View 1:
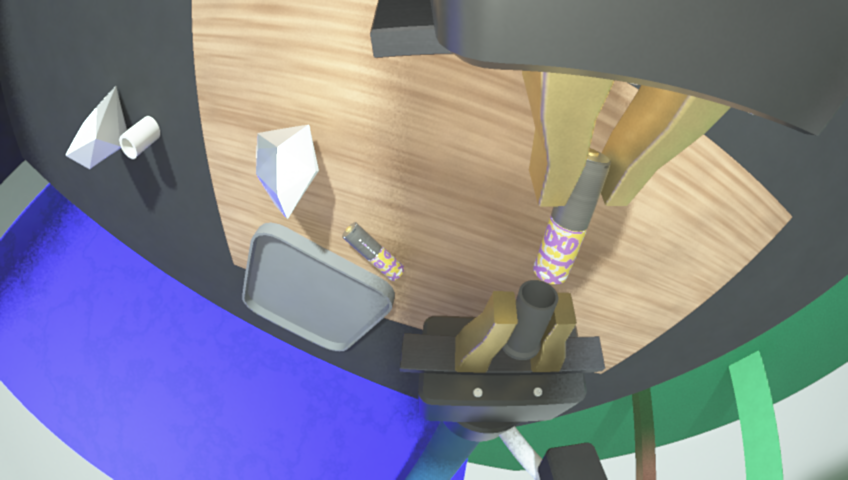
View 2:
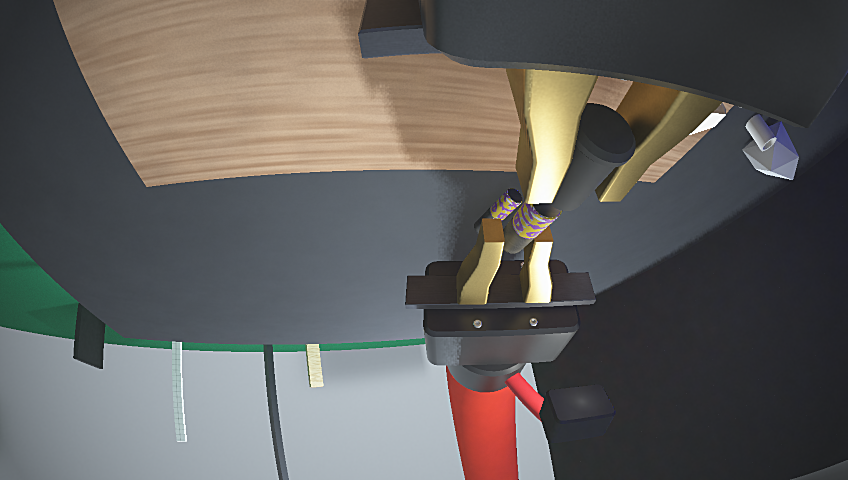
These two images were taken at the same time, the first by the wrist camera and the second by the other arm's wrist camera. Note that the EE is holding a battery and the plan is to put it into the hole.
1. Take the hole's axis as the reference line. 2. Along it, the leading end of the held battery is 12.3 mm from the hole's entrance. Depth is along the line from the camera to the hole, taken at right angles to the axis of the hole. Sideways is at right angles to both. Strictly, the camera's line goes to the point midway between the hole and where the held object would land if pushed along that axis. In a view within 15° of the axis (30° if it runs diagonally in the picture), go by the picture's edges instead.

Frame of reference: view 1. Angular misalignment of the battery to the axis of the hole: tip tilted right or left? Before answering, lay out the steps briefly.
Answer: Tip at (550, 272)
50 mm back along its center line: (590, 154)
If it were straight, that would be at (584, 154)
The difference has a component of 5.8 px right
At about 3.1 px/mm, that's 5.8 / 3.1 = 1.9 mm
Its back end leans asin(1.9 / 50) = 2° that way, so its tip points left
=> left
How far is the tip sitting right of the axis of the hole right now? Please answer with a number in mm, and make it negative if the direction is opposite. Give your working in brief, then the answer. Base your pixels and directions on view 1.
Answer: Tip at (550, 272), hole at (538, 294)
Gap along the axis ≈ 12.3 mm
Pushed straight in, it lands at (542, 293)
Its miss has a component of 3.0 px right
Scale that way ≈ 2.34 px/mm
Offset = 3.0 / 2.34 = 1.3 mm
=> 1.3
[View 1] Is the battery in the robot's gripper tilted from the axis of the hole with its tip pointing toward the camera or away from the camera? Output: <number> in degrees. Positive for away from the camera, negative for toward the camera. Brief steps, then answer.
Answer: Tip at (550, 272)
50 mm back along its center line: (590, 154)
If it were straight, that would be at (584, 154)
The difference has a component of 2.2 px away from the camera
At about 1.02 px/mm, that's 2.2 / 1.02 = 2.2 mm
Its back end leans asin(2.2 / 50) = 3° that way, so its tip points toward the camera
=> -3
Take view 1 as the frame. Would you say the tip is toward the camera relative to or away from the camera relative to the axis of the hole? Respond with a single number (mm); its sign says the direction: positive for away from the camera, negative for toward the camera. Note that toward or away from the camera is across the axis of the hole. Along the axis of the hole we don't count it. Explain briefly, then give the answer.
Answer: View 1: tip at (550, 272), hole at (538, 294)
View 2: tip at (547, 202), hole at (562, 188)
Let g be the gap along the axis, d the offset away from view 1's camera, and s the offset to the right in view 1
s ≈ 1.3 mm
In view 1 it looks 9.7 mm out along the axis: 0.72 g + 0.69 d = 9.7
In view 2 it looks -1.6 mm across the axis (right is positive): -0.95 d - 0.32 s = -1.6
Solving: g = 12.3 mm, d = 1.2 mm
=> 1.2
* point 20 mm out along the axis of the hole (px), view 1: (551, 258)
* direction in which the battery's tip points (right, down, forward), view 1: [-0.05, 0.79, 0.62]
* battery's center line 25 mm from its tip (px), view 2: (526, 224)
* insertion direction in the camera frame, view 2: [-0.03, -0.30, -0.95]
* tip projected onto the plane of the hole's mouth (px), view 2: (557, 187)
